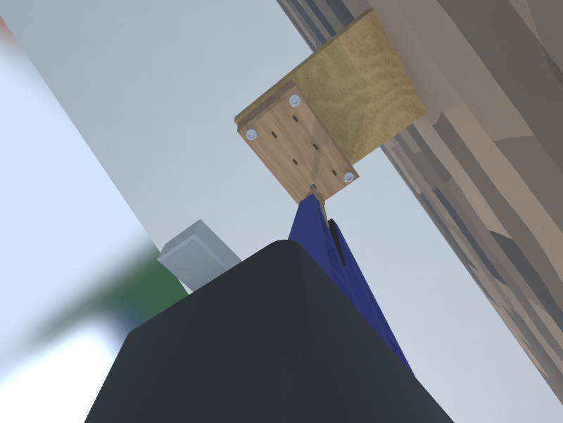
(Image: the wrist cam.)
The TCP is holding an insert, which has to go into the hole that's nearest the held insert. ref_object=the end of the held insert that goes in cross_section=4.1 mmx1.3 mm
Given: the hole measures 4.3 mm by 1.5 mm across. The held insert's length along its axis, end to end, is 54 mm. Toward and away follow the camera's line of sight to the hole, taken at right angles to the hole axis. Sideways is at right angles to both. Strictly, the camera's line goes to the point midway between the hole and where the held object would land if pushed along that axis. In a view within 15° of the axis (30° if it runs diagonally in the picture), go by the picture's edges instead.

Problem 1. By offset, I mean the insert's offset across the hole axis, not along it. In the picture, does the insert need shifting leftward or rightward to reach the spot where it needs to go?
It needs shifting rightward.
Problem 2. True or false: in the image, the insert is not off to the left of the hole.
False
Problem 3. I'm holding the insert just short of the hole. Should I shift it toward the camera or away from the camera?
I should shift it away from the camera.
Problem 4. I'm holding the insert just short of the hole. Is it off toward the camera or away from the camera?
It's off toward the camera.
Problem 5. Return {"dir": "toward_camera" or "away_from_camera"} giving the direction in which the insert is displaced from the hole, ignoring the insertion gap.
{"dir": "toward_camera"}
